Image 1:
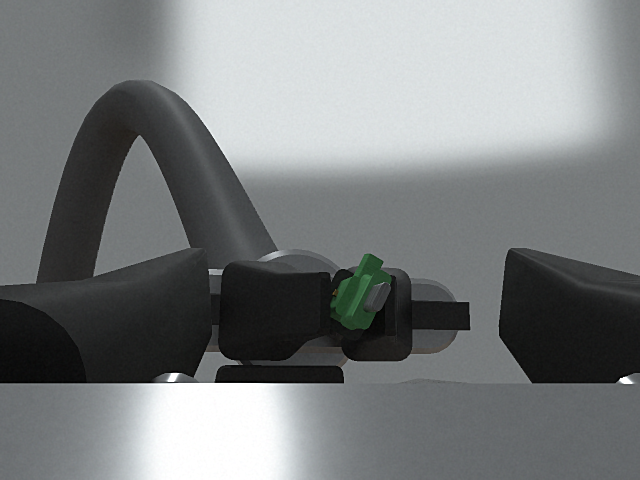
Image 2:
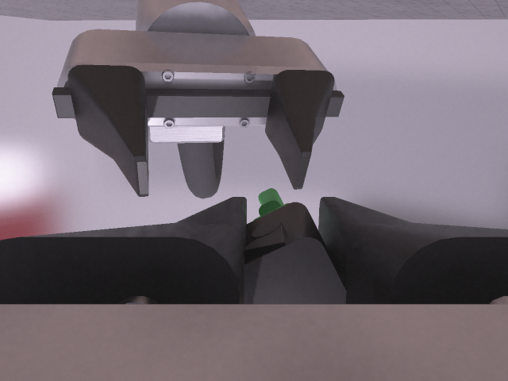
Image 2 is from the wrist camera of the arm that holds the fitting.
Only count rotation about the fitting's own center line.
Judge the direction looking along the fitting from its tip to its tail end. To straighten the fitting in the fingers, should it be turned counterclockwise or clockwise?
Counterclockwise
